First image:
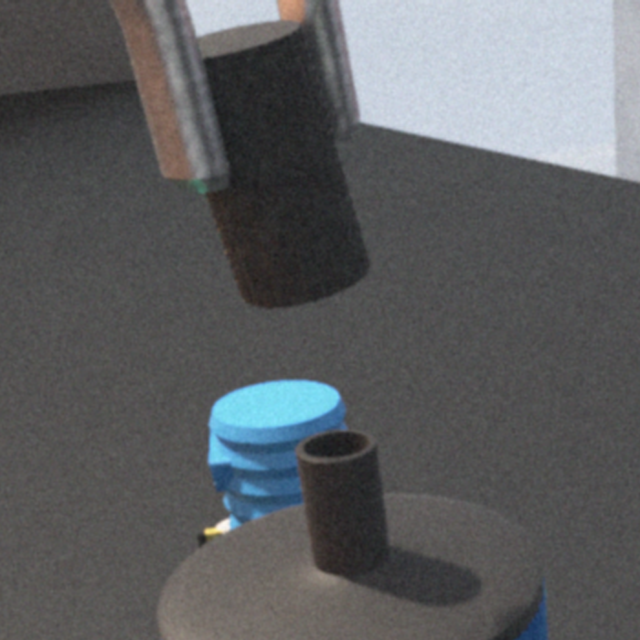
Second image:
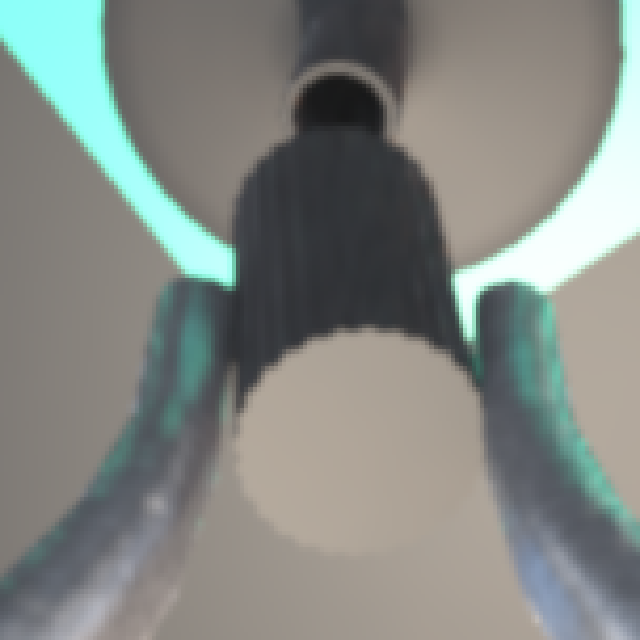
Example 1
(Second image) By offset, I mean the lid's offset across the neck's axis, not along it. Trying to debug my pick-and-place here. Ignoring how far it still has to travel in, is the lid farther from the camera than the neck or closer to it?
Closer
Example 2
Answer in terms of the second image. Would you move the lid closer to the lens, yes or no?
No
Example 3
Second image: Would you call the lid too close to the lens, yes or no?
Yes
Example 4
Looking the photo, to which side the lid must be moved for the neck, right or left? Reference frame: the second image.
Left
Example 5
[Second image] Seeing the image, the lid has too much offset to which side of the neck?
The right
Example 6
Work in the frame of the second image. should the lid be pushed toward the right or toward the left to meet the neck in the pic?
toward the left
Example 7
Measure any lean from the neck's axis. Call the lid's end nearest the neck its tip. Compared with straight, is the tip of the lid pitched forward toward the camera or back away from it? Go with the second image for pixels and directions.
The tip is pitched forward toward the camera.
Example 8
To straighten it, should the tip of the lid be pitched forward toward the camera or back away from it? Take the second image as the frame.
The tip should be pitched back away from the camera.
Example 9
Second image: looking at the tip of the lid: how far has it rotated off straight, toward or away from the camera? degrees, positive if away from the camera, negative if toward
-2°
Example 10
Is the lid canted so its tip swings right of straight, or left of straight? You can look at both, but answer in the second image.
Left
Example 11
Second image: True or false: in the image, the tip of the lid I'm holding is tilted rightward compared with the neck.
False
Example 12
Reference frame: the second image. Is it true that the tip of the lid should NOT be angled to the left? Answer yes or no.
yes
